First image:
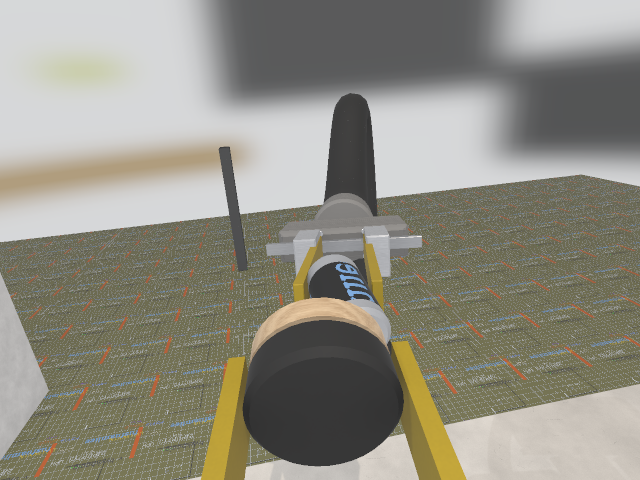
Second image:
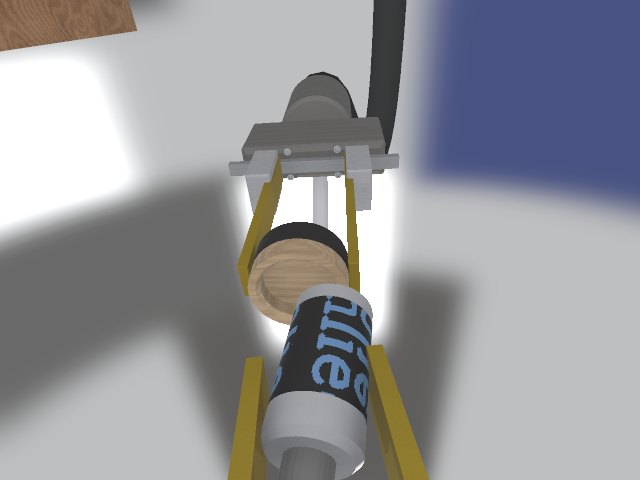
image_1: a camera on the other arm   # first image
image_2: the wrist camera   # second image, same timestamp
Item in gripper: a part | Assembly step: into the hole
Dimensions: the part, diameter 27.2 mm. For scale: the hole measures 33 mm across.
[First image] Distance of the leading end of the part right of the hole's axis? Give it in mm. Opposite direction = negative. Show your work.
Leading end at (359,339), hole at (319,355)
Gap along the axis ≈ 21.8 mm
Pushed straight in, it lands at (369,380)
Its miss has a component of 45.4 px right
Scale that way ≈ 3.03 px/mm
Offset = 45.4 / 3.03 = 15.0 mm
Answer: 15.0
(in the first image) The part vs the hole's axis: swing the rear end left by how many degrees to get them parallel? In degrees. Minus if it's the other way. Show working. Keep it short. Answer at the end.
Leading end at (359,339)
50 mm back along its center line: (332,278)
If it were straight, that would be at (344,277)
The difference has a component of 11.4 px left
At about 1.96 px/mm, that's 11.4 / 1.96 = 5.8 mm
Its rear end leans asin(5.8 / 50) = 7° that way, so its leading end points right
Answer: -7
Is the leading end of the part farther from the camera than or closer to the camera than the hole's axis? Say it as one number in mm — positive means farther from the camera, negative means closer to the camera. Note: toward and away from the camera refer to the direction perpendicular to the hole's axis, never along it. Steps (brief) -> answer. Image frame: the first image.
Leading end at (359,339), hole at (319,355)
Gap along the axis ≈ 21.8 mm
Pushed straight in, it lands at (369,380)
Its miss has a component of 33.6 px farther from the camera
Scale that way ≈ 2.33 px/mm
Offset = 33.6 / 2.33 = 14.4 mm
Answer: 14.4
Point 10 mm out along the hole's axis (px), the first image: (317,335)
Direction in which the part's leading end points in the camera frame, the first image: [0.18, 0.40, -0.90]
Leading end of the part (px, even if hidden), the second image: (334,307)
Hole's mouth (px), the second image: (298,292)
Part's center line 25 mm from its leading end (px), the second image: (324,367)
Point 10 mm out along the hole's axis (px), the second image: (296,309)
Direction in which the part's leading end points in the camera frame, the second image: [0.15, -0.60, 0.79]
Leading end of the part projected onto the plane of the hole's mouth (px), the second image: (335,268)
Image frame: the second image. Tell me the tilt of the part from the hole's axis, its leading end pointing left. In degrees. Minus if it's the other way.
-7
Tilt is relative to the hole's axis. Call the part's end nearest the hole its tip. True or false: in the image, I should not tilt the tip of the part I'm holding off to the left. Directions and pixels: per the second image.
False
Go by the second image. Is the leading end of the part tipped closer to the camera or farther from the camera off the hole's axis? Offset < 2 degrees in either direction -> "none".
none
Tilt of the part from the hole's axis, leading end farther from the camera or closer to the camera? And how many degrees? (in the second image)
1 degree closer
